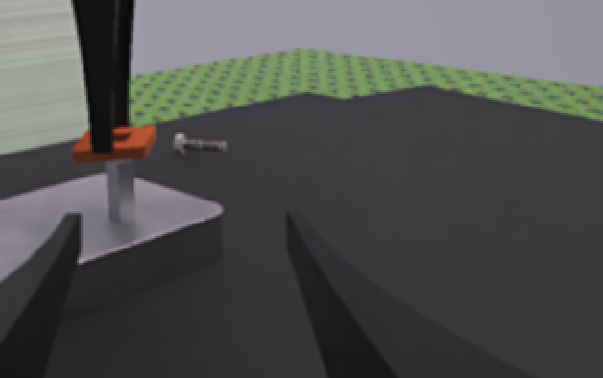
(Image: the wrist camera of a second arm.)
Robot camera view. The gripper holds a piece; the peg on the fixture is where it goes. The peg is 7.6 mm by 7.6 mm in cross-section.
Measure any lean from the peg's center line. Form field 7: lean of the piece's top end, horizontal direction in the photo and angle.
Left, 4°
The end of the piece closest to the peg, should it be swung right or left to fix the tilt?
It should be swung left.
